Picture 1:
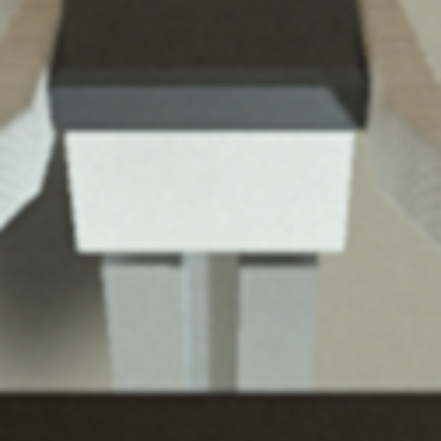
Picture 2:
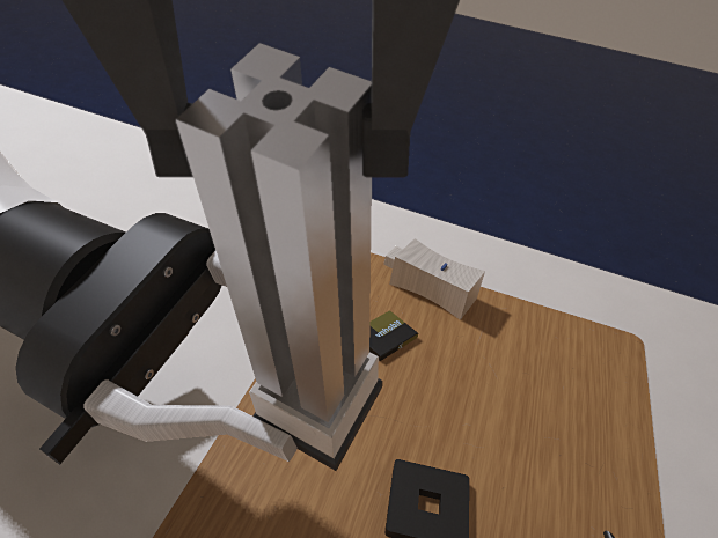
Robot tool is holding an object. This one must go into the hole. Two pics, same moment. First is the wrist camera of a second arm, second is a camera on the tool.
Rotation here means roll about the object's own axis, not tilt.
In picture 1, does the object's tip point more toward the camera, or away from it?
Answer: toward

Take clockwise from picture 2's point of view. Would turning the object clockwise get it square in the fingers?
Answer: no
